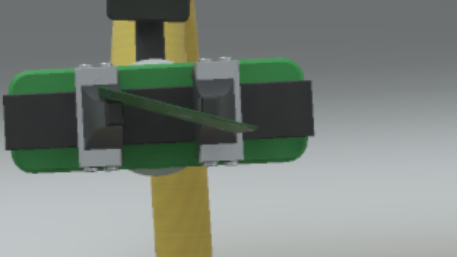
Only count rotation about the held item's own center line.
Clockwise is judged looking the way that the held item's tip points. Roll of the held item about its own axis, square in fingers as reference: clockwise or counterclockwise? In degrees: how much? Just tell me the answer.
counterclockwise, 17°
